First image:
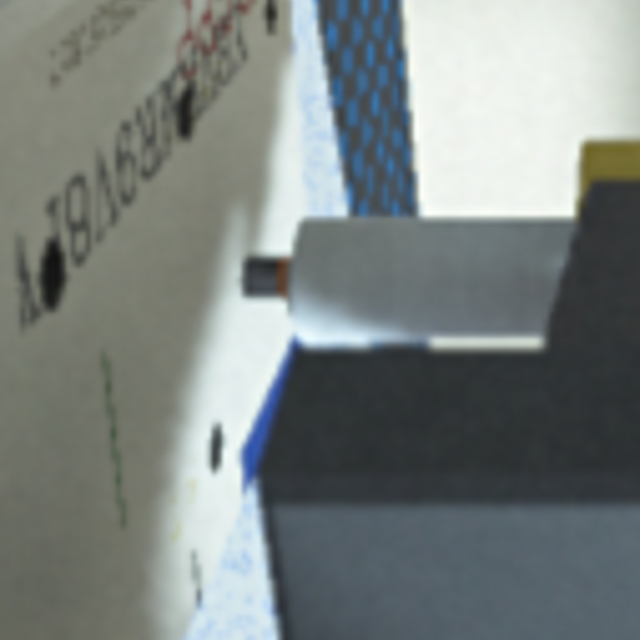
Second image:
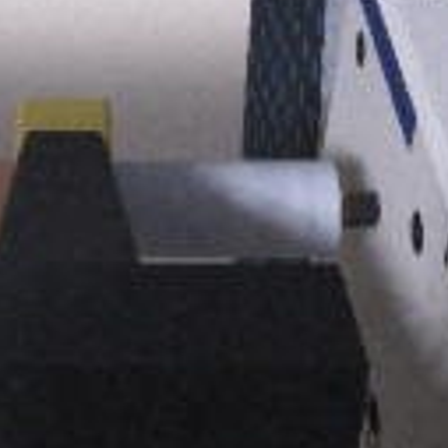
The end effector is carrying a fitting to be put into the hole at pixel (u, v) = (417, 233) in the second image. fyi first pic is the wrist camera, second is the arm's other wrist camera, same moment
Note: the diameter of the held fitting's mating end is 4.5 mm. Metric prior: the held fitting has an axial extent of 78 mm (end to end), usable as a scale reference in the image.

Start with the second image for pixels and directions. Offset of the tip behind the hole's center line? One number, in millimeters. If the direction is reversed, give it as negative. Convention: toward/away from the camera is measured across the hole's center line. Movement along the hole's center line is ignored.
+18
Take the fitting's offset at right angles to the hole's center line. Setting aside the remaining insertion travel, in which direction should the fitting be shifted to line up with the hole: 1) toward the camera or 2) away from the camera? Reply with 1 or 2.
1
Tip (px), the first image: [245, 277]
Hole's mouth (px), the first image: [216, 447]
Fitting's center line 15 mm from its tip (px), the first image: [395, 277]
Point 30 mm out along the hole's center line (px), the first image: [536, 447]
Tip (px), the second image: [376, 209]
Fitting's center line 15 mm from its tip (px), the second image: [256, 209]
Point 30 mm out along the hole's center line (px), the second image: [148, 233]
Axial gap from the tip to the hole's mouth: 0 mm
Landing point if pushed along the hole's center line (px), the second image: [377, 209]
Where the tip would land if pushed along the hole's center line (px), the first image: [244, 277]
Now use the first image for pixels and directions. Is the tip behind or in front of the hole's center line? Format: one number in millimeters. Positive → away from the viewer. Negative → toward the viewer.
+8
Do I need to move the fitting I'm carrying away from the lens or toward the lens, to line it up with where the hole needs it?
I need to move it toward the lens.
